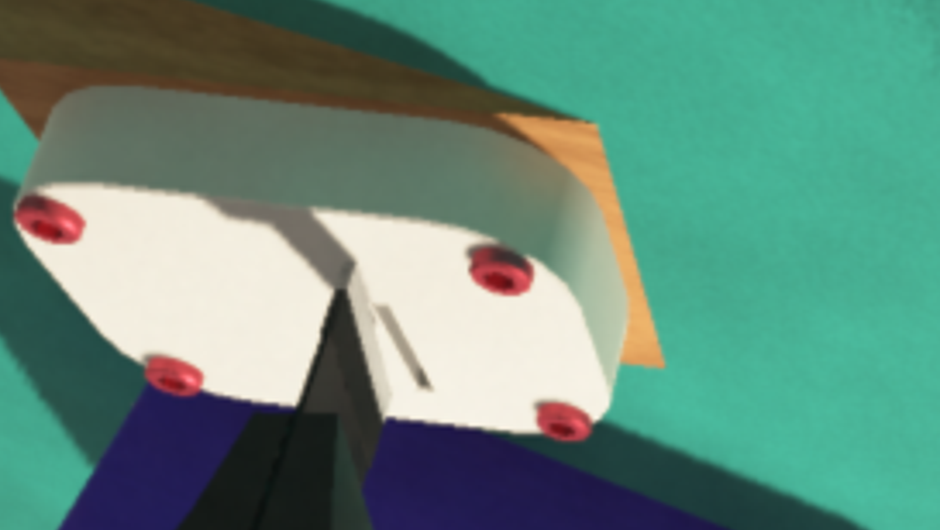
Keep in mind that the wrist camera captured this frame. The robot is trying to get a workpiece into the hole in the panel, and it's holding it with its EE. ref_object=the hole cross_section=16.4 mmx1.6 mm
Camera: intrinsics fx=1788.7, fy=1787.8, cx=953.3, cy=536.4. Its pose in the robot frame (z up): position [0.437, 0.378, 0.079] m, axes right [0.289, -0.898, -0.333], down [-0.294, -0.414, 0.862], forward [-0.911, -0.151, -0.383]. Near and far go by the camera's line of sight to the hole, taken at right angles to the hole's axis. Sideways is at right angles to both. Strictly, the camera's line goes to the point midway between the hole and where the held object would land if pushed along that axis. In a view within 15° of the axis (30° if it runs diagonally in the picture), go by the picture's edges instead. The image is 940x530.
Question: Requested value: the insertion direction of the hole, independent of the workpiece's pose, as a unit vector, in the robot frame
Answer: [-0.06, 0.20, -0.98]

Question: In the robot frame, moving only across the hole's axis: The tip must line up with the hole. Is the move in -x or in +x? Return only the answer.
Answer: -x

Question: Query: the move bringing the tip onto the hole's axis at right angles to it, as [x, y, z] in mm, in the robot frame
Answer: [-8.3, -2.6, 0.0]

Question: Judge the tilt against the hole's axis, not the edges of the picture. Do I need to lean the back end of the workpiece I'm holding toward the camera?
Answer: No.

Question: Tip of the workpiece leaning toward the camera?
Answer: No

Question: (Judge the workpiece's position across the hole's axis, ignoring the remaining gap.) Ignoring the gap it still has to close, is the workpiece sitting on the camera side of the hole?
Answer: Yes

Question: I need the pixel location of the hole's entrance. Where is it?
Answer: [402, 349]

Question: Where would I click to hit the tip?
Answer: [369, 330]

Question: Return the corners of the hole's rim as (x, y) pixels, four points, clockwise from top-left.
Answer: [370, 304], [386, 306], [432, 390], [416, 388]

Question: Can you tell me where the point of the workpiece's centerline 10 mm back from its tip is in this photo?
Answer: [345, 402]

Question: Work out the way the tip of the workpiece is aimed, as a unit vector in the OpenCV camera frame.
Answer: [-0.02, -0.72, 0.69]

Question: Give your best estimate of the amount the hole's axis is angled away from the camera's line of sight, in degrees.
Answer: 64°

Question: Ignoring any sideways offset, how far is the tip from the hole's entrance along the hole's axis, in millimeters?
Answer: 3.0 mm

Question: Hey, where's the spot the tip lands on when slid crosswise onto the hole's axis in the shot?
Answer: [394, 376]

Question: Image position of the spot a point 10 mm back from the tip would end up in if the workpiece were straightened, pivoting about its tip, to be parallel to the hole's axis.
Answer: [340, 426]

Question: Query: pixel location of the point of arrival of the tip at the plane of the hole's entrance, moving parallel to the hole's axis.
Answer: [377, 302]
